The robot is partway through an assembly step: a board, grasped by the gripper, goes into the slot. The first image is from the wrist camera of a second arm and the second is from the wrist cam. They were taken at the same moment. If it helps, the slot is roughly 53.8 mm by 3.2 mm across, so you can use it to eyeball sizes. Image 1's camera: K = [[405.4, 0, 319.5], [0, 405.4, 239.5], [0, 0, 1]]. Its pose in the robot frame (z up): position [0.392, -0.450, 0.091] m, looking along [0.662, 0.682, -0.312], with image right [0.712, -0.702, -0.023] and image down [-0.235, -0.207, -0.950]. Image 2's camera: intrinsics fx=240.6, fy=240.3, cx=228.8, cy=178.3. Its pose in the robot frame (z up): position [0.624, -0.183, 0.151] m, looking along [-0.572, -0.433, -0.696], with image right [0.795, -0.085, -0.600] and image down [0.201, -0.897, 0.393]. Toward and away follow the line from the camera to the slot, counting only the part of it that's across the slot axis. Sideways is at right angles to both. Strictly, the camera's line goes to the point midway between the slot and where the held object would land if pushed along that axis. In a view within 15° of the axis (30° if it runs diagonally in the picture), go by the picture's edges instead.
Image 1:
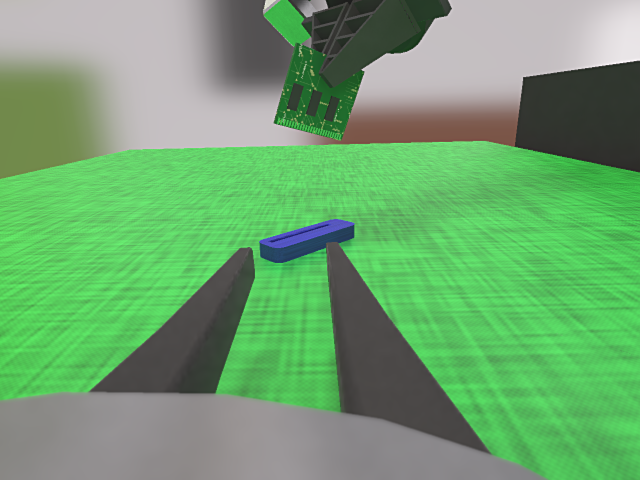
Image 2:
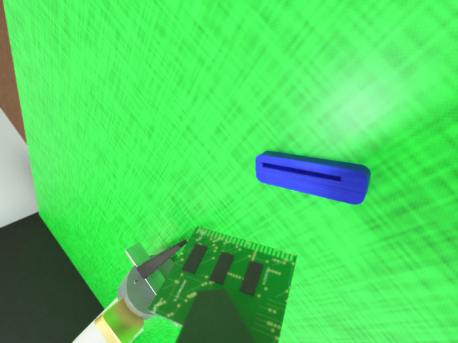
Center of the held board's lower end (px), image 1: (309, 132)
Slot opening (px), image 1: (301, 232)
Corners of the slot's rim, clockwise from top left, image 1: (268, 241), (327, 223), (330, 224), (272, 242)
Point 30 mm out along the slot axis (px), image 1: (300, 188)
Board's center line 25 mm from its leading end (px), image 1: (322, 91)
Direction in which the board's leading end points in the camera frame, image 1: [-0.31, 0.89, 0.33]
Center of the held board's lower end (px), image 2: (243, 240)
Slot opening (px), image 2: (297, 171)
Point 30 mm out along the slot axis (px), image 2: (276, 190)
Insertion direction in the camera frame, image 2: [0.60, -0.39, 0.70]
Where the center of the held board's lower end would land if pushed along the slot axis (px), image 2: (297, 185)
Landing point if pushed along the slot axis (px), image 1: (312, 235)
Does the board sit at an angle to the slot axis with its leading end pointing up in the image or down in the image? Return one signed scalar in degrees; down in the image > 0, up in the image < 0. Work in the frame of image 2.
-19
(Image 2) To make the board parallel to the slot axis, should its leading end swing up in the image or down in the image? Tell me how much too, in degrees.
Down, 19°
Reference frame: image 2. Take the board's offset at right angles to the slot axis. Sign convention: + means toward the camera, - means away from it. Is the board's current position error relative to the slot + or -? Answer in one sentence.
The error is -.
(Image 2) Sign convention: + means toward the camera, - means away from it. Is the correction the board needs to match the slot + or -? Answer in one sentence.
The correction is +.
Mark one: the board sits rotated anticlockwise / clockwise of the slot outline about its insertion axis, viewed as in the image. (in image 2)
clockwise
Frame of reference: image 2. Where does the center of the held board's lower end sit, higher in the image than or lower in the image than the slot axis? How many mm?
Lower, 6.5 mm
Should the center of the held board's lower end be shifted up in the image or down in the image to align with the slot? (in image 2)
Up
